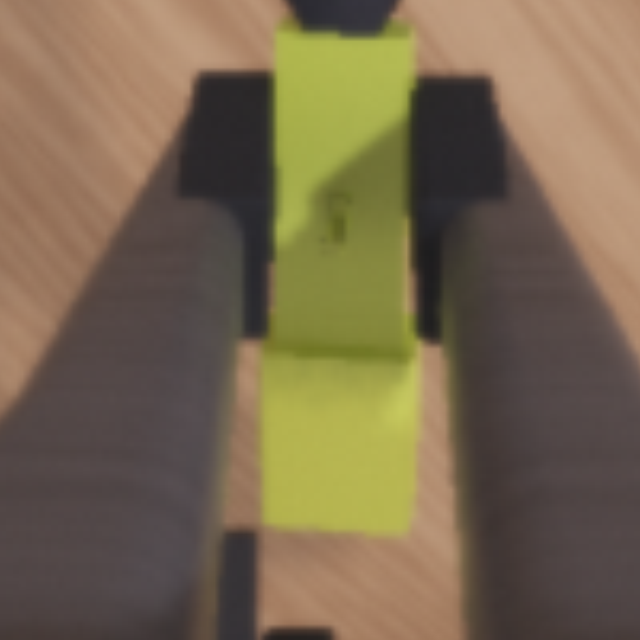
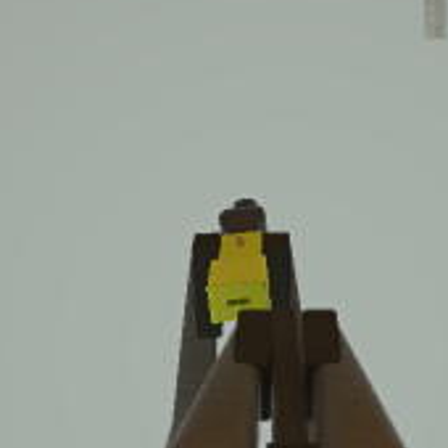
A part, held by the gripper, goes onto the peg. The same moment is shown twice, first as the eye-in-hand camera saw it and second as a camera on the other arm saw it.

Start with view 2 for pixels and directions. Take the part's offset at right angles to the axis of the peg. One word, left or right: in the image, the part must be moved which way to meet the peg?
right
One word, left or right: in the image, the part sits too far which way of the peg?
left
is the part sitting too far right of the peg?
no
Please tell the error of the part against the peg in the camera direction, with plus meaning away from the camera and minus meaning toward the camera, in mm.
-1.1 mm
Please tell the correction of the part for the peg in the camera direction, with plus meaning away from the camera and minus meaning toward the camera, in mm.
+1.1 mm
